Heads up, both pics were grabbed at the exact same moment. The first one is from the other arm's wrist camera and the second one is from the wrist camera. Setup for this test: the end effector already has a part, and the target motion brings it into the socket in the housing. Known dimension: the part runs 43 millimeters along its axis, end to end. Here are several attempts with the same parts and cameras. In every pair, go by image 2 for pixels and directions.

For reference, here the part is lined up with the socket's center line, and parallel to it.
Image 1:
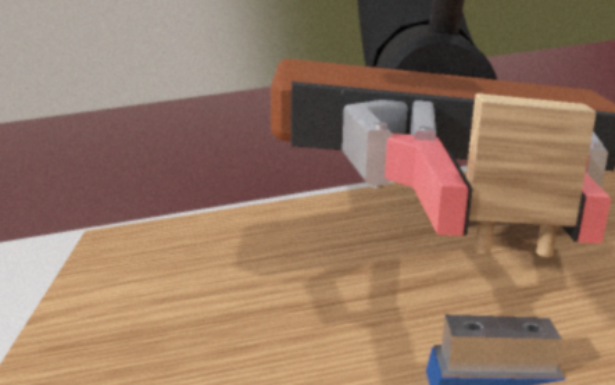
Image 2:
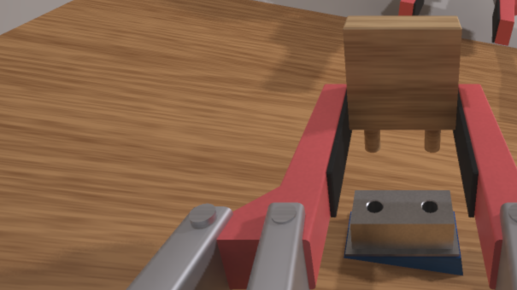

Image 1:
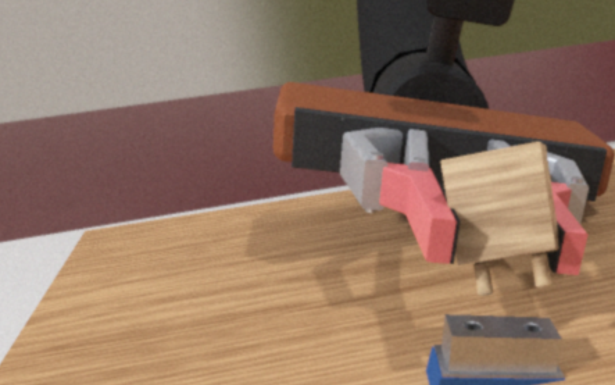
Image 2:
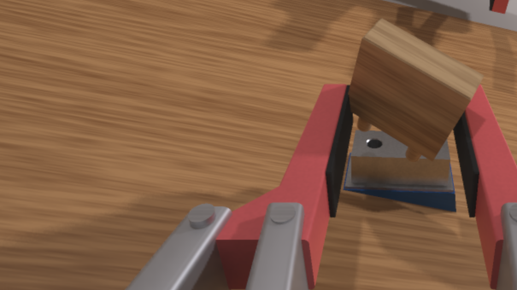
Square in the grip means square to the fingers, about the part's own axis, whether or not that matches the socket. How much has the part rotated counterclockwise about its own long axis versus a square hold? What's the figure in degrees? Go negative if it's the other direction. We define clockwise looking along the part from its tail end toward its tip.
-28.1
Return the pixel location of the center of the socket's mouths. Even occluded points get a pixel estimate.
[400, 144]
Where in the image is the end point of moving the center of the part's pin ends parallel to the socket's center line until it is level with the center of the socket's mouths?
[387, 160]
